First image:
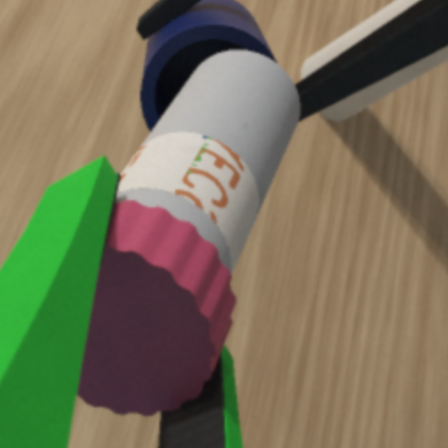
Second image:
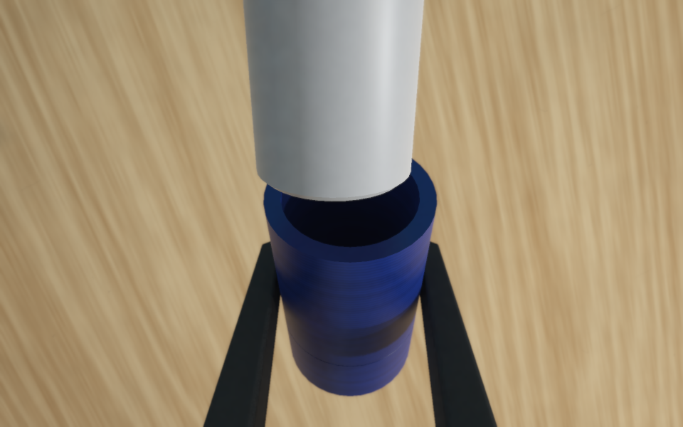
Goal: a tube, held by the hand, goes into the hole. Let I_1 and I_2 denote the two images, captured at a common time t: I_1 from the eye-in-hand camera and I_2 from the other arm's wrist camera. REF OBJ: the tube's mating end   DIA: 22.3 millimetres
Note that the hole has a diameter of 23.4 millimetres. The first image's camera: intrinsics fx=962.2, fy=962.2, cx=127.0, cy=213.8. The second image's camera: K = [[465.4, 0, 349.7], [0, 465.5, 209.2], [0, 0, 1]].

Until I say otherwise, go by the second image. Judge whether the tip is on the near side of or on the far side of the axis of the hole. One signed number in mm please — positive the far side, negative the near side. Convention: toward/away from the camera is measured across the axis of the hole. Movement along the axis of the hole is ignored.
-5.1
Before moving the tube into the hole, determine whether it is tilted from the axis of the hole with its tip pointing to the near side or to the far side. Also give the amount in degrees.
Near side, 20°
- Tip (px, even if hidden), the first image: (243, 103)
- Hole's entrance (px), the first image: (212, 97)
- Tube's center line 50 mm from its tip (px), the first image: (166, 237)
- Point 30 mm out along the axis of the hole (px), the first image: (218, 137)
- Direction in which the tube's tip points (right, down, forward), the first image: [0.33, -0.50, 0.80]
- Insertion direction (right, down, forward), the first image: [0.04, -0.35, 0.94]
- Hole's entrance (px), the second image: (350, 193)
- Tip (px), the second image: (334, 172)
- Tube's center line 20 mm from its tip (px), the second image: (333, 26)
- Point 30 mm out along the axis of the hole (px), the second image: (350, 17)
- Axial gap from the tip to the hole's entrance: 9.3 mm
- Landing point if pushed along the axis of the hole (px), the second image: (335, 215)
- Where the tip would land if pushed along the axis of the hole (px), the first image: (240, 92)
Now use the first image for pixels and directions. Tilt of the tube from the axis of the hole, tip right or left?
Right
